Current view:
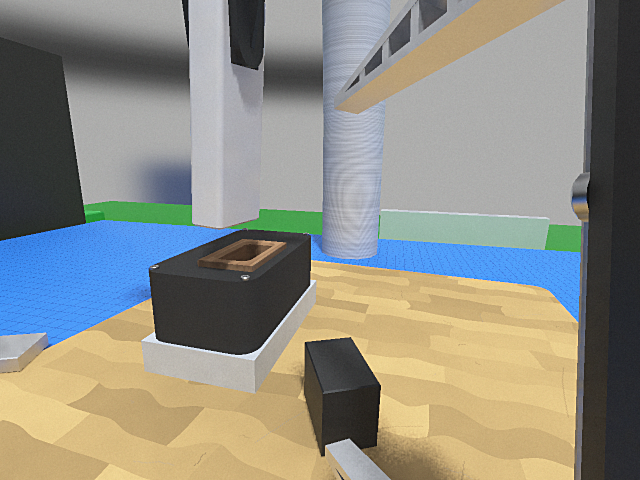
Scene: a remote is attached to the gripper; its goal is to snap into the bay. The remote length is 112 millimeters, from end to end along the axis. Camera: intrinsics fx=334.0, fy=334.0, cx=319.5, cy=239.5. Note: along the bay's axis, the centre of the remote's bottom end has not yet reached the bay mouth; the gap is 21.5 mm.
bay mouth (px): [246, 250]
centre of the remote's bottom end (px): [228, 222]
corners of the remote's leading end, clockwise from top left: [193, 225], [234, 215], [257, 219], [219, 230]
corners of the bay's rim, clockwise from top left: [214, 257], [246, 241], [273, 243], [246, 260]
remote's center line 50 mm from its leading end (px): [229, 126]
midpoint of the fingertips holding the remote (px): [227, 67]
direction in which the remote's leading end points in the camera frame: [-0.08, 0.97, 0.24]
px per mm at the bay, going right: 1.6
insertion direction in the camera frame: [-0.02, 0.97, 0.24]
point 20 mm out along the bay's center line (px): [245, 218]
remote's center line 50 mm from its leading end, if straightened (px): [223, 126]
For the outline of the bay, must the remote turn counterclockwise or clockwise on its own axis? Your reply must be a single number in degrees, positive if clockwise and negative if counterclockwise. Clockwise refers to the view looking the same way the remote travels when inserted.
-5.6
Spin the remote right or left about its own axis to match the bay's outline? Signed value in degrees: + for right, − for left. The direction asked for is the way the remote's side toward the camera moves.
5.6
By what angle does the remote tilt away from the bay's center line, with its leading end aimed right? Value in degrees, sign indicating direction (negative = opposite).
-3.0
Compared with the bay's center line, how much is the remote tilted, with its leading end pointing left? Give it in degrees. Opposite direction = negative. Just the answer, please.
3.0
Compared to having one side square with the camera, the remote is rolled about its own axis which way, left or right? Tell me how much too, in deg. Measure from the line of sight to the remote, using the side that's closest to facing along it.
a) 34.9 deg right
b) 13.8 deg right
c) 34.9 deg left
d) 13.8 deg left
c
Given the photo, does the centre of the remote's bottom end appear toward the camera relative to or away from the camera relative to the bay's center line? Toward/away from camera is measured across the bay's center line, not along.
toward
